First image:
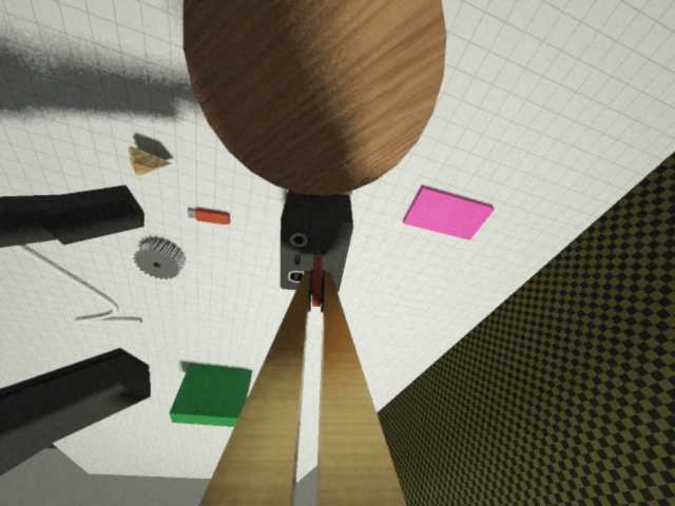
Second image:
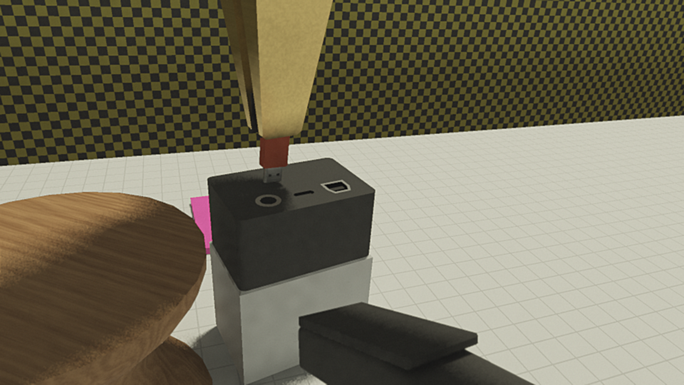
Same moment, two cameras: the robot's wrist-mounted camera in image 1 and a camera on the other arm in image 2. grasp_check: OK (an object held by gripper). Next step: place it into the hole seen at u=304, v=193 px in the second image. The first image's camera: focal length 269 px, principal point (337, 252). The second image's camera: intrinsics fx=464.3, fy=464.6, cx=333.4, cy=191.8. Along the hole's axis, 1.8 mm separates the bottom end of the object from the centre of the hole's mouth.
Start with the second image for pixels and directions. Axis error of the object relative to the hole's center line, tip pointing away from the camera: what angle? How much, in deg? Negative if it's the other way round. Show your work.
Tip at (272, 181)
10 mm back along its center line: (273, 158)
If it were straight, that would be at (272, 159)
The difference has a component of 0.6 px further from the camera
At about 0.94 px/mm, that's 0.6 / 0.94 = 0.6 mm
Its back end leans asin(0.6 / 10) = 3° that way, so its tip points nearer to the camera
So: -3
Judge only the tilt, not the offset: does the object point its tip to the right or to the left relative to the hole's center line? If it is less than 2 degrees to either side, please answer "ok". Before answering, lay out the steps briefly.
Tip at (272, 181)
10 mm back along its center line: (273, 158)
If it were straight, that would be at (272, 159)
The difference has a component of 1.6 px to the right
At about 2.45 px/mm, that's 1.6 / 2.45 = 0.7 mm
Its back end leans asin(0.7 / 10) = 4° that way, so its tip points to the left
So: left
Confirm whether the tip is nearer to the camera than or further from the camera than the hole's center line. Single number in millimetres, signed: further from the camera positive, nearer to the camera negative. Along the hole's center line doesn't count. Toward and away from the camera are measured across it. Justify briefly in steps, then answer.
The second image: tip at (272, 181), hole at (304, 193)
The first image: tip at (317, 252), hole at (297, 259)
Let g be the gap along the axis, d the offset away from the second image's camera, and s the offset to the right in the second image
s ≈ -13.2 mm
In the second image it looks 4.8 mm out along the axis: 0.89 g + 0.45 d + 0.02 s = 4.8
In the first image it looks 11.7 mm across the axis (right is positive): 0.93 d - 0.36 s = 11.7
Solving: g = 1.9 mm, d = 7.5 mm
So: 7.5
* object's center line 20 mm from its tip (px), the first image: (317, 278)
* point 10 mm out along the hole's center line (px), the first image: (295, 270)
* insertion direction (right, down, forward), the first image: [-0.02, -0.65, 0.76]
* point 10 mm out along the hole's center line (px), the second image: (304, 171)
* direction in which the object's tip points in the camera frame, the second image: [-0.11, 0.92, 0.38]
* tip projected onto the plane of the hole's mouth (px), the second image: (272, 185)
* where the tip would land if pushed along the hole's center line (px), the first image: (318, 250)
